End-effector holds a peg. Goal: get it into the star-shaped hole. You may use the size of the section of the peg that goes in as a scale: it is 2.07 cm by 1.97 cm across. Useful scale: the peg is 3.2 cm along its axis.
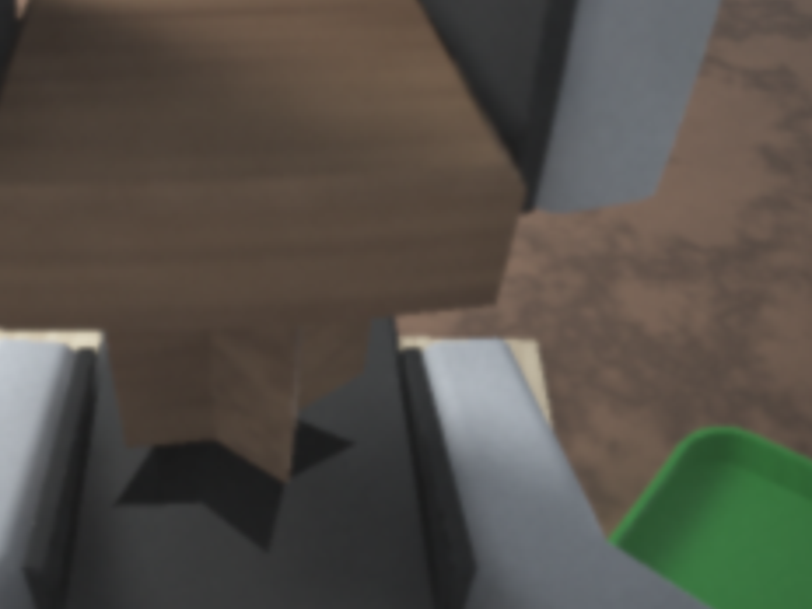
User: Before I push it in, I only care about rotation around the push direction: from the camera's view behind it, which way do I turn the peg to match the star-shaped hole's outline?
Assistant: Clockwise
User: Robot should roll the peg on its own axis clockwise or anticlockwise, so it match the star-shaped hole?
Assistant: clockwise
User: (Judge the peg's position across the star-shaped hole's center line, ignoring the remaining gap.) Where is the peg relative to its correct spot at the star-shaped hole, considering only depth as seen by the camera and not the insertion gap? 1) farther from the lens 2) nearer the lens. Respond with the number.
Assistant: 1
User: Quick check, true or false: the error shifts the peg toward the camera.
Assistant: False
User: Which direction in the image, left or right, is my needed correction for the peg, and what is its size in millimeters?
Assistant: Left, 0.9 mm
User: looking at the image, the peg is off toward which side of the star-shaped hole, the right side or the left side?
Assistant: the right side
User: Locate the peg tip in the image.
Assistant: (234, 381)
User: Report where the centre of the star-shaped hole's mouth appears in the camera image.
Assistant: (225, 445)
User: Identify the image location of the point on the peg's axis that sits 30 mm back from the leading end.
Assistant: (228, 75)
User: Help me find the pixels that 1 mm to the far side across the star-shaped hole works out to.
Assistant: 9.2
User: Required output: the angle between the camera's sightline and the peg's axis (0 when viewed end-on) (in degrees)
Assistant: 37°
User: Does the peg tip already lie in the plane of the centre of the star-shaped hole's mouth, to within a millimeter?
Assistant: no
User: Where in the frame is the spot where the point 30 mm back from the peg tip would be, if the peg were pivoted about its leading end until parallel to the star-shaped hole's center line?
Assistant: (228, 75)
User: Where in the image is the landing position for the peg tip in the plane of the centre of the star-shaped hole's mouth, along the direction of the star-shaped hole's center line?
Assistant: (235, 427)
